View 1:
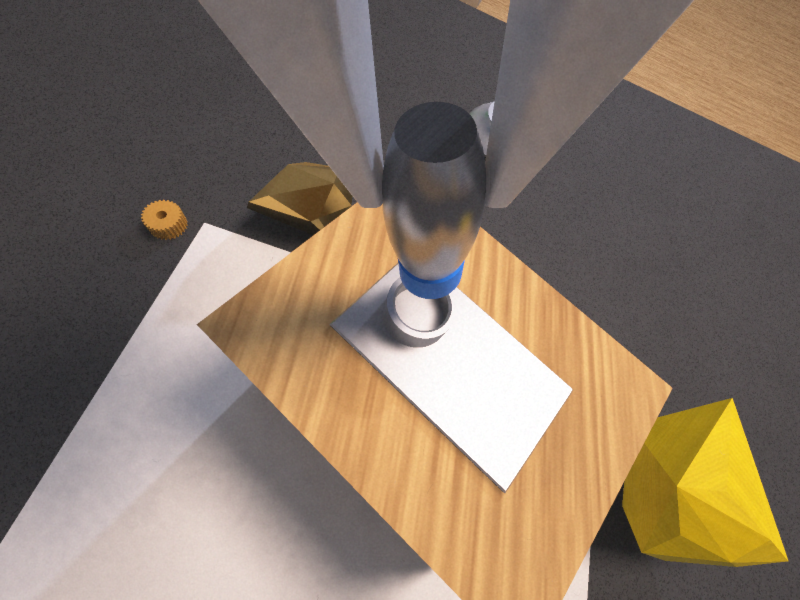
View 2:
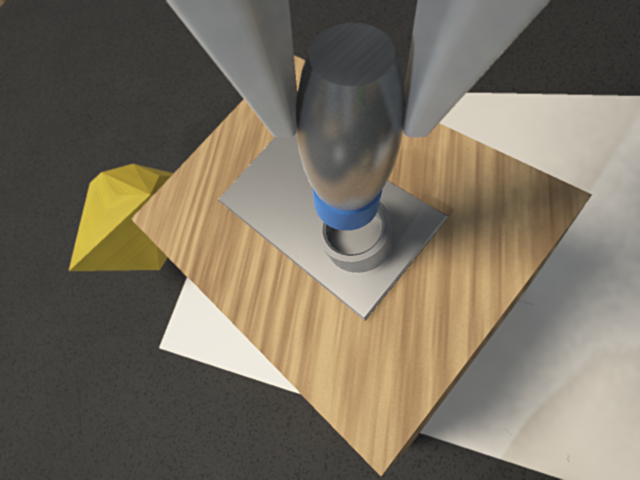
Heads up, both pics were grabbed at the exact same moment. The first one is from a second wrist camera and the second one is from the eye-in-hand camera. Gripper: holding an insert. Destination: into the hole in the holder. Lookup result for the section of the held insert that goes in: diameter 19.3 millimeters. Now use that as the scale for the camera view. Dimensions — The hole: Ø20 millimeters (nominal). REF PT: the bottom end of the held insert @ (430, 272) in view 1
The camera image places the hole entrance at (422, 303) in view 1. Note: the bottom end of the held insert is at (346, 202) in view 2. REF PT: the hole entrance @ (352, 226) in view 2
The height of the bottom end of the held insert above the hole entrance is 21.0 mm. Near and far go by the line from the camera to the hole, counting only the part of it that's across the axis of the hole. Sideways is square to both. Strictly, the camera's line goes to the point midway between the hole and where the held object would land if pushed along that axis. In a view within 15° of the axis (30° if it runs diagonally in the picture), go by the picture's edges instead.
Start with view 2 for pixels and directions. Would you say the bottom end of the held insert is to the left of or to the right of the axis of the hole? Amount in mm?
Right, 1.5 mm

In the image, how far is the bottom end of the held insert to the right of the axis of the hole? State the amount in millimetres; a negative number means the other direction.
1.5

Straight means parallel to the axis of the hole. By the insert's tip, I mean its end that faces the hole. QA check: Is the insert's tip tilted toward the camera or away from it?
The tip is tilted 5° away from the camera.

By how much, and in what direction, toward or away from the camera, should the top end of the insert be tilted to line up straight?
5° away from the camera

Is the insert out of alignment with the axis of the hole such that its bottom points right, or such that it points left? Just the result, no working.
Left

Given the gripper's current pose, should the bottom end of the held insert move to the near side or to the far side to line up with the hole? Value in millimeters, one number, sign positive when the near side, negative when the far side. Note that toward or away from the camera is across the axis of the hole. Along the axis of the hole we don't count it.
-2.6

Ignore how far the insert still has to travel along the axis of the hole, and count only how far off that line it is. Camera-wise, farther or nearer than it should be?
Nearer
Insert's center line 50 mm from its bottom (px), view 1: (434, 151)
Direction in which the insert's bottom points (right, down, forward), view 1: [0.06, 0.40, 0.92]
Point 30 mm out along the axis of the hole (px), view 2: (331, 183)
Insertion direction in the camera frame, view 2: [0.28, 0.39, 0.88]
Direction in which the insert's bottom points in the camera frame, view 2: [0.06, 0.40, 0.92]
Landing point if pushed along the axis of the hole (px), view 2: (359, 230)
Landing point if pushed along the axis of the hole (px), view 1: (416, 298)

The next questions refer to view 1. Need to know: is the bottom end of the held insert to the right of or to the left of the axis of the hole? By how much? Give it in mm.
Left, 2.9 mm

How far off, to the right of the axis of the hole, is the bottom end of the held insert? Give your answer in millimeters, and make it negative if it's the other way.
-2.9

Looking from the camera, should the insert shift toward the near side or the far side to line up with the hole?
Near side

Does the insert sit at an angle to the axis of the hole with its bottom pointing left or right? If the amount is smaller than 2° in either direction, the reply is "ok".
Right

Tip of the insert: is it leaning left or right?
Right.
